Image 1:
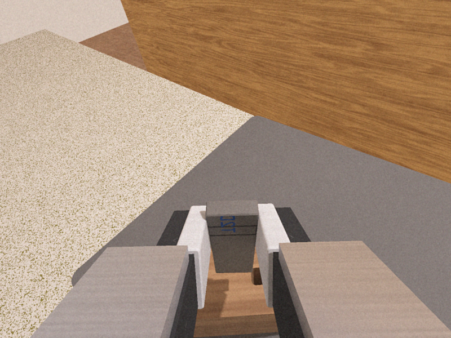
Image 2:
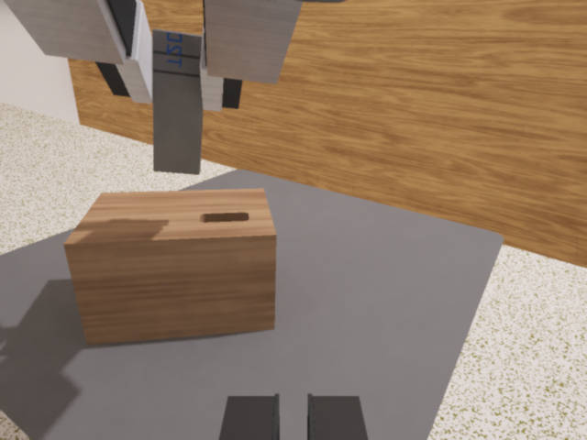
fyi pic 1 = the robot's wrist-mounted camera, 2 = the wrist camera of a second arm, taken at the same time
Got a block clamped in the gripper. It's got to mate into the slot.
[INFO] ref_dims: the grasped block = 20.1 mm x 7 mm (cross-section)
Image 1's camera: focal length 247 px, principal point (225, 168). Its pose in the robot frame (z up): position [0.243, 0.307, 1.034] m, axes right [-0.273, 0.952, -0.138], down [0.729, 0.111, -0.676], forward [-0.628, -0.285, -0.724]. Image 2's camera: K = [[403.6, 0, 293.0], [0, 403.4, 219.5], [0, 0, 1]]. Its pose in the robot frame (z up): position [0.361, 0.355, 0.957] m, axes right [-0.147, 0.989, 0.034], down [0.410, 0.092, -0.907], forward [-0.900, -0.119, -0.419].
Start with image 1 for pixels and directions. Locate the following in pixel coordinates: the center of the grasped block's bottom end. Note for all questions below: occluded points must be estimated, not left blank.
(233, 266)

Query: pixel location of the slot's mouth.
(270, 275)

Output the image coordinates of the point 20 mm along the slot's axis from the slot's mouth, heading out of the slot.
(269, 262)

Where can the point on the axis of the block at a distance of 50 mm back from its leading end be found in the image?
(232, 217)

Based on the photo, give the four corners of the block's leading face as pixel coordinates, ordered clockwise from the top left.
(216, 261), (250, 260), (251, 271), (216, 272)

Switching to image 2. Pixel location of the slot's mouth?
(224, 217)

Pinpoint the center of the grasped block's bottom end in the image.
(177, 171)

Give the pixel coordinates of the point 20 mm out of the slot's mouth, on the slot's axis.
(223, 178)

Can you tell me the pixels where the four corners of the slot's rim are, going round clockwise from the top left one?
(200, 213), (248, 212), (249, 220), (199, 222)

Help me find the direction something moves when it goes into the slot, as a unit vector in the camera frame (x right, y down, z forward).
[-0.03, 0.91, 0.42]

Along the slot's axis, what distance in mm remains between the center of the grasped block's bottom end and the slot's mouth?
24.8 mm

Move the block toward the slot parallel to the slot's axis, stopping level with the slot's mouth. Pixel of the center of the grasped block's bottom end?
(182, 221)

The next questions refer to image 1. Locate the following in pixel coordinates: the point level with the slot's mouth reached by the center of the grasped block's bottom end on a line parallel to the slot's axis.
(238, 282)

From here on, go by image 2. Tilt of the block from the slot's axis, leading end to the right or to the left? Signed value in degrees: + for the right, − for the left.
-6

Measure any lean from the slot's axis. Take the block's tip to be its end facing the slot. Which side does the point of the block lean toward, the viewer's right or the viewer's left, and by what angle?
The viewer's left, 6°

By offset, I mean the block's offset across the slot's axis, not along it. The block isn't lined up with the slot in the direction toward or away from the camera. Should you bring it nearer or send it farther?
Farther

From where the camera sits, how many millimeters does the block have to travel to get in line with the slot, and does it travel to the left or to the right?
20.2 mm, to the right

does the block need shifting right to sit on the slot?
yes
